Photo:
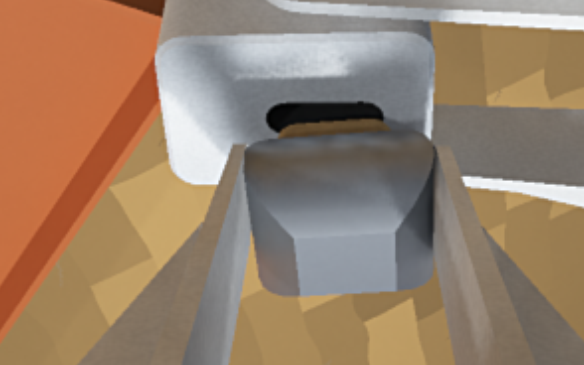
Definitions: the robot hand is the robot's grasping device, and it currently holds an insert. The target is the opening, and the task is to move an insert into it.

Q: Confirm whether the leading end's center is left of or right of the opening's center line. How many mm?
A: Right, 1 mm

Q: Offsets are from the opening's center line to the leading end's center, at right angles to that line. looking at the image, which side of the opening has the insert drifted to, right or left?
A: right

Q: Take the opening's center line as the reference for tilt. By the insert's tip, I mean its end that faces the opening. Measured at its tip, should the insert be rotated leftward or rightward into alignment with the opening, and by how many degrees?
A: Rightward, 3°

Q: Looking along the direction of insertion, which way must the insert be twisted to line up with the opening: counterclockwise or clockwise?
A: clockwise

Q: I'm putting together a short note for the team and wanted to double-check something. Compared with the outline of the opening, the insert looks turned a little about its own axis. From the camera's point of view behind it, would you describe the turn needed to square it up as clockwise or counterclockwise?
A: Clockwise

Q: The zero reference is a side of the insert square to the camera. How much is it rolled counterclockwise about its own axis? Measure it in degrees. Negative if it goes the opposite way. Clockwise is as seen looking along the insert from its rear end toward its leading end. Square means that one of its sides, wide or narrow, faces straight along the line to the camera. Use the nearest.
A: -1

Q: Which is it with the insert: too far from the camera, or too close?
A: Too far from the camera, 2 mm.

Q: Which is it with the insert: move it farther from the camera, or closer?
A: Move it closer to the camera, 2 mm.

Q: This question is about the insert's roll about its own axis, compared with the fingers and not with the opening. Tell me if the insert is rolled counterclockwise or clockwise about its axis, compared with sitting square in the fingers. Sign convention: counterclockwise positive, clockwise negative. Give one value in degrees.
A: 3

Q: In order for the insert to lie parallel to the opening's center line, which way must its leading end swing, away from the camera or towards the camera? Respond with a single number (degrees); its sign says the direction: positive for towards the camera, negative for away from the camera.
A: 0
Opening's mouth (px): (324, 118)
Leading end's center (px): (333, 135)
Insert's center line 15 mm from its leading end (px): (340, 202)
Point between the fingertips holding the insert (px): (340, 182)
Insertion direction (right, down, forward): [0.08, -0.59, 0.81]
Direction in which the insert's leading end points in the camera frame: [0.03, -0.58, 0.81]
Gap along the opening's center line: 3 mm
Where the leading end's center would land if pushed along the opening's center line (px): (333, 125)
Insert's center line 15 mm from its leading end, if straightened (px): (335, 203)
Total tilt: 3°
